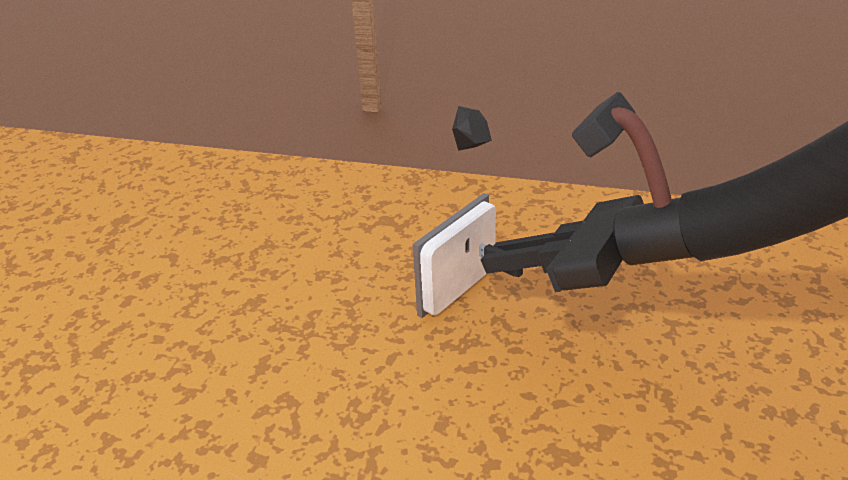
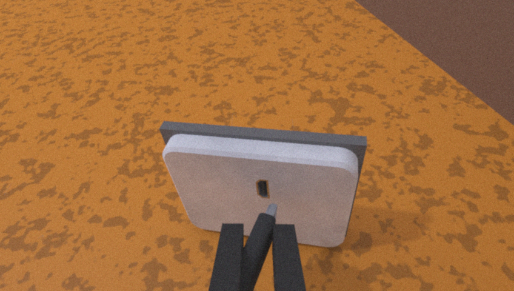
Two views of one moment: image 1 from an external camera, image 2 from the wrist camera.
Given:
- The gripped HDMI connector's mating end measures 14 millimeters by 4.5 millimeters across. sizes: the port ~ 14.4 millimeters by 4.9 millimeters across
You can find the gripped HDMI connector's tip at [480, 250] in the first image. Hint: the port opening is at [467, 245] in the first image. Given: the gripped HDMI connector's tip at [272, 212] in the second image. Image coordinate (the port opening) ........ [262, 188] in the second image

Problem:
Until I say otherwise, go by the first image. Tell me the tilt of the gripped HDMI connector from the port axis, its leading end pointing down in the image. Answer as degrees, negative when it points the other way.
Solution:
0

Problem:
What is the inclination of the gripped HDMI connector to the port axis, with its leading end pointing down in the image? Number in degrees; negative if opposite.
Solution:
0

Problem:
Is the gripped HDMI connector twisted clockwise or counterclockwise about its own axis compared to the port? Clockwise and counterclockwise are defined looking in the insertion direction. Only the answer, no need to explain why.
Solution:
Clockwise

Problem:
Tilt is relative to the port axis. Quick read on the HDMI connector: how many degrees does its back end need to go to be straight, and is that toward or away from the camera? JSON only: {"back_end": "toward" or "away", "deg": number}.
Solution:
{"back_end": "away", "deg": 11}

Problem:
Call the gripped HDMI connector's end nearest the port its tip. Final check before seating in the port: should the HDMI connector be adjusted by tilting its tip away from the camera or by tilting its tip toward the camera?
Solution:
It should be adjusted by tilting its tip 11° toward the camera.

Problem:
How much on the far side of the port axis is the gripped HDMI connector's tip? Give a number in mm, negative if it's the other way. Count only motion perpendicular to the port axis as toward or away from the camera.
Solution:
+8

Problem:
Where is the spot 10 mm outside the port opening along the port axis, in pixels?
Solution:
[475, 249]

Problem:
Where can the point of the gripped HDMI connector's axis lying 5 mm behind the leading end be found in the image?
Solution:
[484, 252]

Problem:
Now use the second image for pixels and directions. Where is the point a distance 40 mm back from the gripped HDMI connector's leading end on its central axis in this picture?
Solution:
[243, 281]

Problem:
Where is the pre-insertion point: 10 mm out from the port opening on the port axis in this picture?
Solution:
[259, 204]

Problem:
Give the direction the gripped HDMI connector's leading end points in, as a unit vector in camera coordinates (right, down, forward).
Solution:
[0.34, -0.59, 0.73]

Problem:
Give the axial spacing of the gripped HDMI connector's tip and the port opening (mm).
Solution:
10 mm

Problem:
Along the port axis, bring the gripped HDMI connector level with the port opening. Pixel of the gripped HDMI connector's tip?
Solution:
[275, 195]

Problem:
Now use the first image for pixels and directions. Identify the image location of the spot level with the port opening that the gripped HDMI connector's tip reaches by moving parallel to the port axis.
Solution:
[471, 246]

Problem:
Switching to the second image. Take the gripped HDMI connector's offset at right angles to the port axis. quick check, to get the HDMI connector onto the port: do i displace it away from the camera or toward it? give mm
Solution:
toward the camera, 4 mm

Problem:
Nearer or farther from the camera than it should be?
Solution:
farther
